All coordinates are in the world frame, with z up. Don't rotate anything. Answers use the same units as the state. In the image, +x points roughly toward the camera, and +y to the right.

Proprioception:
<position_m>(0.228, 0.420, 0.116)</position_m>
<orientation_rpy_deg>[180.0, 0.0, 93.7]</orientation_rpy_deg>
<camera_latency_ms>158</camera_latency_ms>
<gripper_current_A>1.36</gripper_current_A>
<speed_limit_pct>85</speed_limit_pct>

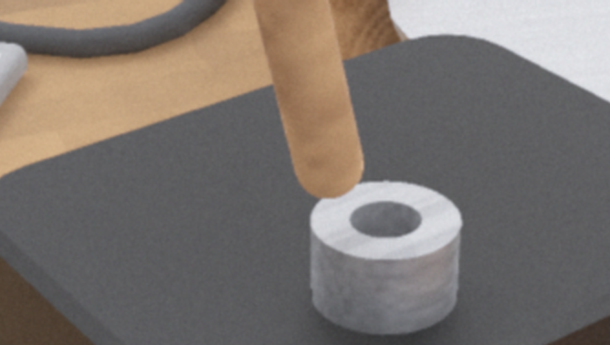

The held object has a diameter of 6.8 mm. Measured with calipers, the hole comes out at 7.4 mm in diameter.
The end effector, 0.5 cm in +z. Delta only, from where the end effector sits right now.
(0.000, 0.000, 0.005)
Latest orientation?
[180.0, 0.0, 93.7]
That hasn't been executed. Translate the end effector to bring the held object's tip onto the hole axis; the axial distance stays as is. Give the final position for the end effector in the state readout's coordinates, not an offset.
(0.227, 0.425, 0.116)
